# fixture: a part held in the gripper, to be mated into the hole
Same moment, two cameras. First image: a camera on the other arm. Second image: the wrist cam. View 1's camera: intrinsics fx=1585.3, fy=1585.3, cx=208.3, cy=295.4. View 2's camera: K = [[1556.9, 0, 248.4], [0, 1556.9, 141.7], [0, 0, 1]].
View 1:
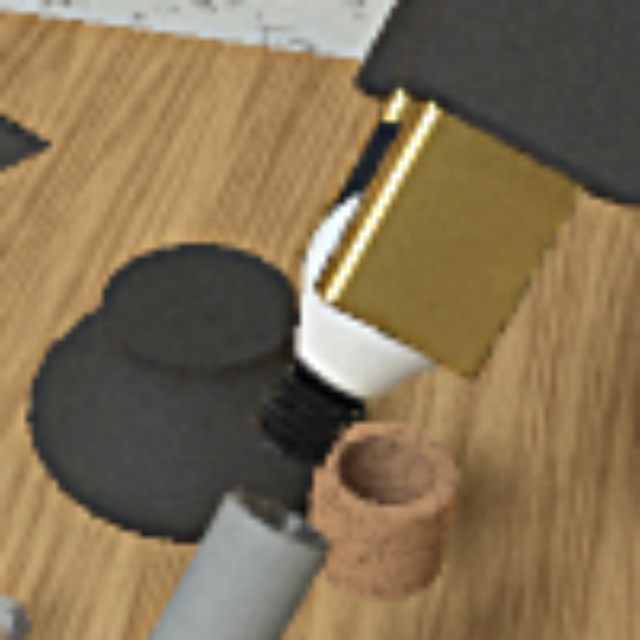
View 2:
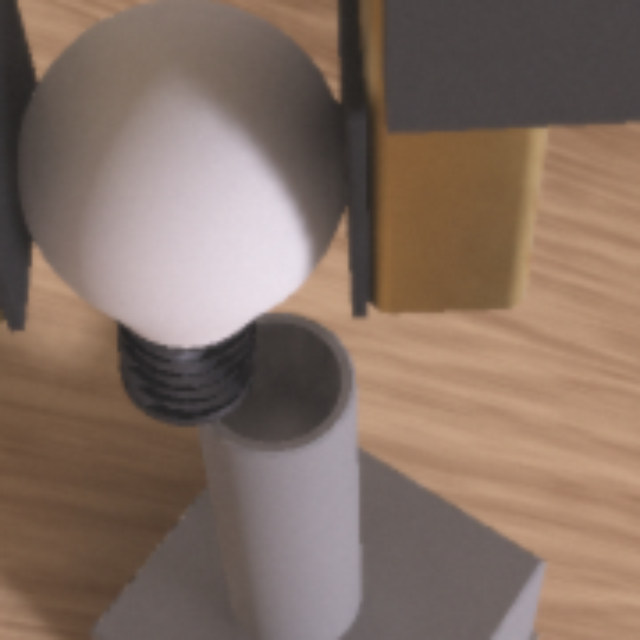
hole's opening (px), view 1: (281, 519)
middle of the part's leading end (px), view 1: (285, 446)
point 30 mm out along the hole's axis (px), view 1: (394, 316)
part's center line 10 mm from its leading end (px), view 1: (326, 385)
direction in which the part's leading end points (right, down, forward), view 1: [-0.54, 0.82, 0.19]
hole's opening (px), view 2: (273, 380)
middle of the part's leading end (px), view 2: (187, 371)
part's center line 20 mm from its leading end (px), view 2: (185, 223)
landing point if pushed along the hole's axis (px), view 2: (195, 413)
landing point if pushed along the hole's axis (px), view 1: (258, 494)
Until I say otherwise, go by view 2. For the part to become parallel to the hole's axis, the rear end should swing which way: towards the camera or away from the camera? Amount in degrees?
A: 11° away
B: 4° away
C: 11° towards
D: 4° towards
D
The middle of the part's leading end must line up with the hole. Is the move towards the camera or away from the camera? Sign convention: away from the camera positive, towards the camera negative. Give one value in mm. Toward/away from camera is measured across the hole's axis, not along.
2.1
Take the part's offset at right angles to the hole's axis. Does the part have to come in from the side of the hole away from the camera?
No
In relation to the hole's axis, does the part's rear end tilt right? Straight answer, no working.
yes
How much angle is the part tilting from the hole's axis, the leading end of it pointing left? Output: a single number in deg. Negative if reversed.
5
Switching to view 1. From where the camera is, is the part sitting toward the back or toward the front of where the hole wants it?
back
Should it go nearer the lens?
Yes
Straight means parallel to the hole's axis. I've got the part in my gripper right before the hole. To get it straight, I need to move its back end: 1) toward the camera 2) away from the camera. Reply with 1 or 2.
2
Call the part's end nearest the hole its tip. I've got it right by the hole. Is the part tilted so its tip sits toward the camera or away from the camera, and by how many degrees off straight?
Tip away from the camera, 4°
